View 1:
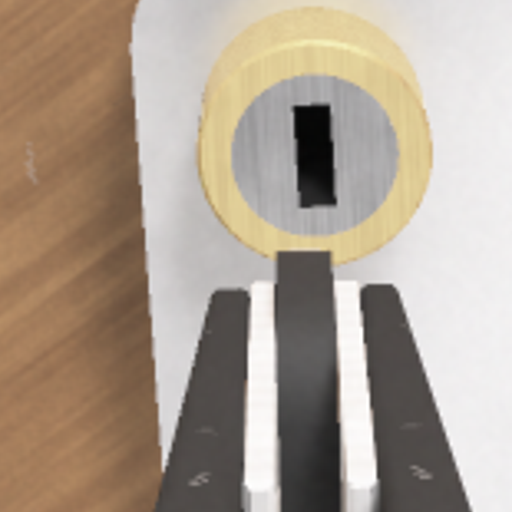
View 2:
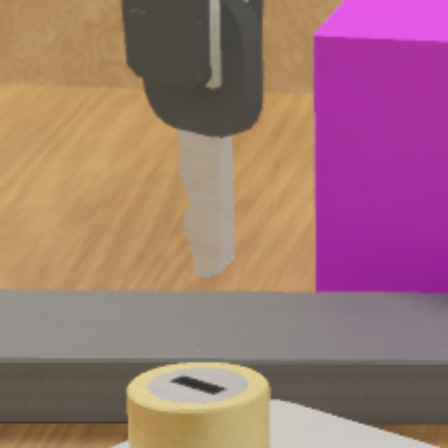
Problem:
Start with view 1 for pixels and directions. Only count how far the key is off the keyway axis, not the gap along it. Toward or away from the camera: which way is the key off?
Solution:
Away from the camera

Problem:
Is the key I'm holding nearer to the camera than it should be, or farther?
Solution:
It's farther than it should be.

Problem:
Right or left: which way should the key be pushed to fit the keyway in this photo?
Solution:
It should be pushed to the right.
